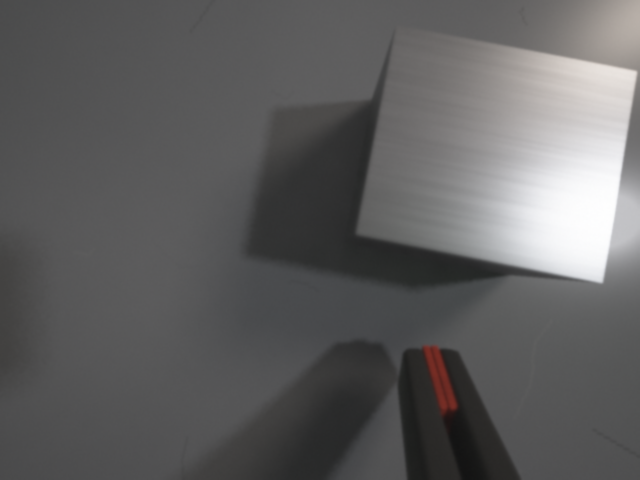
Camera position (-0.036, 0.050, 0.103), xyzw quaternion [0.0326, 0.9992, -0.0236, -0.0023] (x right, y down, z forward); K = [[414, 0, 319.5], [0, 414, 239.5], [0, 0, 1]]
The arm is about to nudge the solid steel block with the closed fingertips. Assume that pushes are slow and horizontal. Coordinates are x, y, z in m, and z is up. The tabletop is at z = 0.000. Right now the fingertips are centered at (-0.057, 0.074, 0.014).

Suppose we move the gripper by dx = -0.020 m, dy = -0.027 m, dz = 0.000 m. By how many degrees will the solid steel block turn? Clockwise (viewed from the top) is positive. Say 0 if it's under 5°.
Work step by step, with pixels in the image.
The push goes from (425, 364) to (506, 232).
In the image, it goes mostly up.
The center of mass is at (463, 172). Projected to the push's height, it's at (458, 175).
The push's line passes right of the center of mass.
Pushing up, right of the center of mass, turns it counterclockwise.
Answer: -22

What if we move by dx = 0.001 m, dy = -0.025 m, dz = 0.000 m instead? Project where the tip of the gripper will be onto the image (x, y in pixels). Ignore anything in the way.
(410, 247)
